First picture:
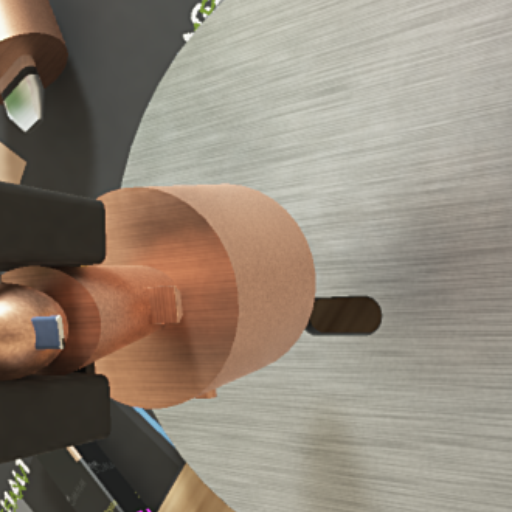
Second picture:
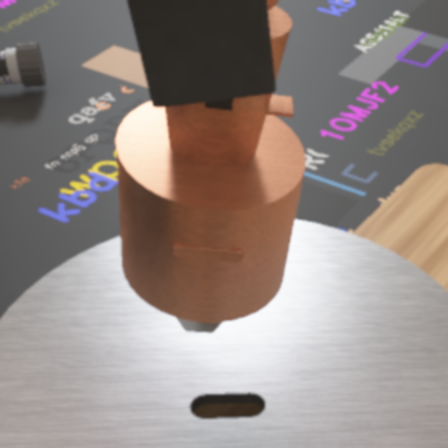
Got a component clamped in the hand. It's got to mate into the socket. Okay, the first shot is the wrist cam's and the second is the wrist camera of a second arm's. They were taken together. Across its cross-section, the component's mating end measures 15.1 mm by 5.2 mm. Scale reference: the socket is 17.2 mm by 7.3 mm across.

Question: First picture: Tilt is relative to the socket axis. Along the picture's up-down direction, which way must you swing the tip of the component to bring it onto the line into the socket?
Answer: Downward
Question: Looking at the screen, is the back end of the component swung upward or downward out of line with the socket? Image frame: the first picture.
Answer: downward
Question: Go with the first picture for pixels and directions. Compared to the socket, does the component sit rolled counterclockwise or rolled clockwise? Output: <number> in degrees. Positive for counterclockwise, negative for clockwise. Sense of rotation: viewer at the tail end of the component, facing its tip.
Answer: 0
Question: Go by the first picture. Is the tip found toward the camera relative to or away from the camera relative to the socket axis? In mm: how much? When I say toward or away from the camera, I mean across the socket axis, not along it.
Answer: Away, 5.1 mm
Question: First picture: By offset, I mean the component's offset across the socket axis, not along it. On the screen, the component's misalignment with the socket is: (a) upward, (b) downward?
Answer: (a) upward
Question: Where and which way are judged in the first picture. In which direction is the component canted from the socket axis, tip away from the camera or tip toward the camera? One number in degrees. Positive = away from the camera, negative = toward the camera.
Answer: 8
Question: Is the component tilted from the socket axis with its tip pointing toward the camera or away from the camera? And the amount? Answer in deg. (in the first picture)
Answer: Away, 8°
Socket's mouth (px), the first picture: (339, 316)
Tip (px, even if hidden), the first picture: (270, 269)
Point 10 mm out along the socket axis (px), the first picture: (313, 320)
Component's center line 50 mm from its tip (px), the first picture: (120, 303)
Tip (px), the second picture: (199, 328)
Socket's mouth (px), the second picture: (227, 405)
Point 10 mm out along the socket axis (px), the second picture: (225, 375)
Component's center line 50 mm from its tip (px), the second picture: (214, 127)
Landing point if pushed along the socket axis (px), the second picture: (204, 375)
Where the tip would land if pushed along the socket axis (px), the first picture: (311, 267)
